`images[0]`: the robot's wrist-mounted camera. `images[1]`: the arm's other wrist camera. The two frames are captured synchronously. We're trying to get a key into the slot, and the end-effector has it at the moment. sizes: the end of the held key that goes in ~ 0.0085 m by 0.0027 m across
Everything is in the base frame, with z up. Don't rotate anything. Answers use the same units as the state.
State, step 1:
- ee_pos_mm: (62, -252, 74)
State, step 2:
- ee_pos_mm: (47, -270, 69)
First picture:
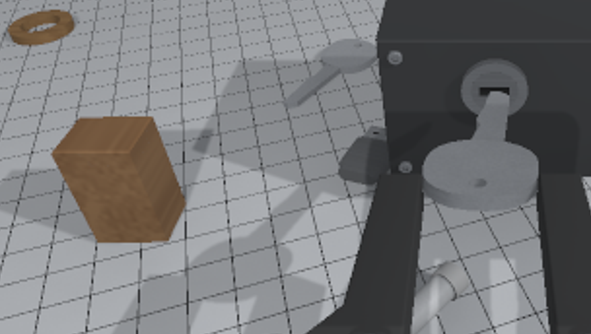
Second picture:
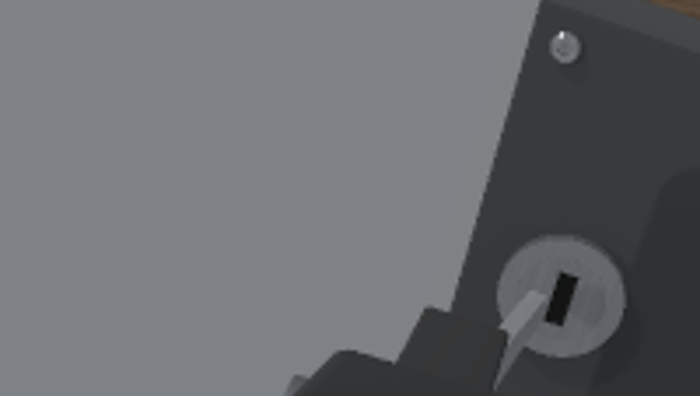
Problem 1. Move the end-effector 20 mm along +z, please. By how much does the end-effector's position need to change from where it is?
(0, 0, 20)
